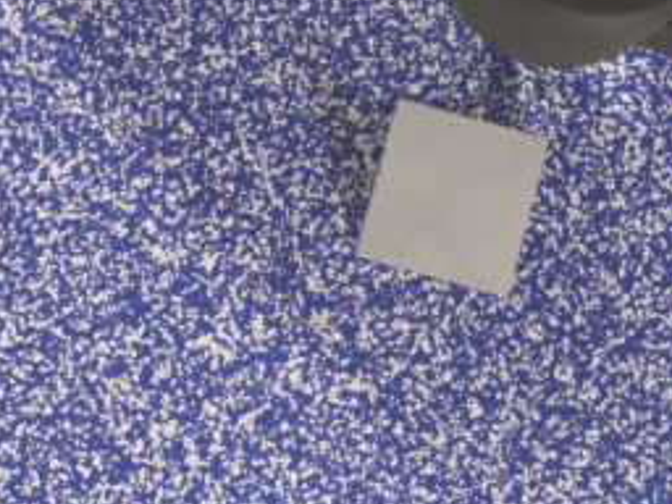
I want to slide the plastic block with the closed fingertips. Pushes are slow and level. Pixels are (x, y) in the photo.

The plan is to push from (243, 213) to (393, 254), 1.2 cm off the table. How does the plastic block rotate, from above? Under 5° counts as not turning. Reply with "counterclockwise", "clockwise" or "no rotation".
counterclockwise
